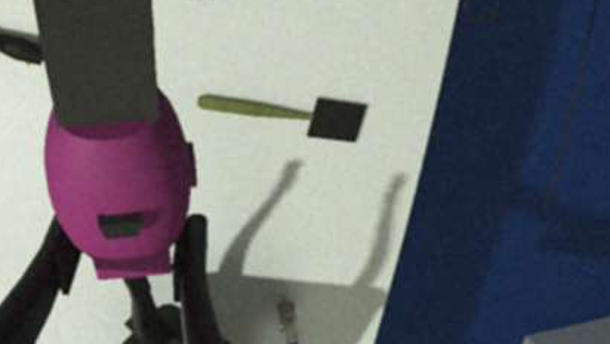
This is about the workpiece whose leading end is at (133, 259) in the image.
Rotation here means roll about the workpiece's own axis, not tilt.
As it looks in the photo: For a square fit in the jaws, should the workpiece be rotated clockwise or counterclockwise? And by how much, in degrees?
10° clockwise
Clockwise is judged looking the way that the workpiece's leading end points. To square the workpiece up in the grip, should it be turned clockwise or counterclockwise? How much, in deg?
10° clockwise
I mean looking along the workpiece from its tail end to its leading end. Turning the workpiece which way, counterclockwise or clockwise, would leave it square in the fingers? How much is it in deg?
10° clockwise
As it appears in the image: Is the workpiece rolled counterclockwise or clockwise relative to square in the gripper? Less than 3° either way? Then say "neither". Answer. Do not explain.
counterclockwise
